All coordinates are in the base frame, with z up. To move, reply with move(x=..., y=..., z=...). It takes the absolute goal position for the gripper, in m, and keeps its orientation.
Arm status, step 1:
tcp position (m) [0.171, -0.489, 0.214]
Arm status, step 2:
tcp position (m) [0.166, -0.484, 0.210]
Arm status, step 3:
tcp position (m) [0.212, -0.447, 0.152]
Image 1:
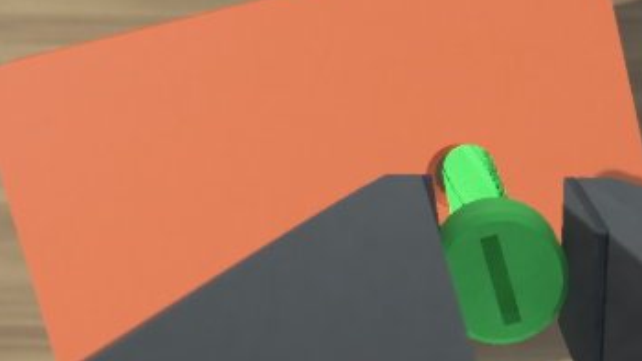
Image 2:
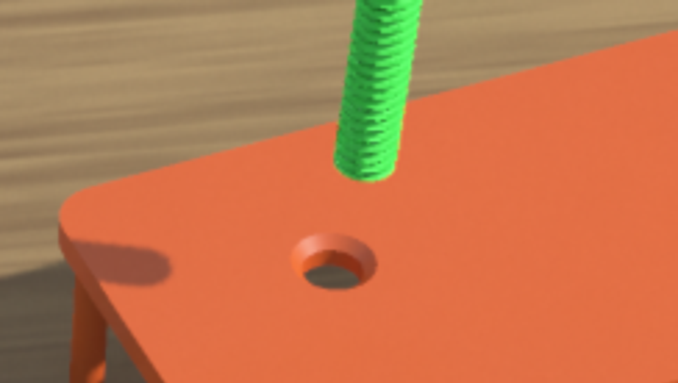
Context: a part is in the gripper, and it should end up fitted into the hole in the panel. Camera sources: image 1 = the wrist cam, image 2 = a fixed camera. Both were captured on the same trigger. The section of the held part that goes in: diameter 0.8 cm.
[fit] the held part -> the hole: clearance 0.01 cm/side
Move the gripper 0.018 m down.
move(x=0.212, y=-0.447, z=0.134)
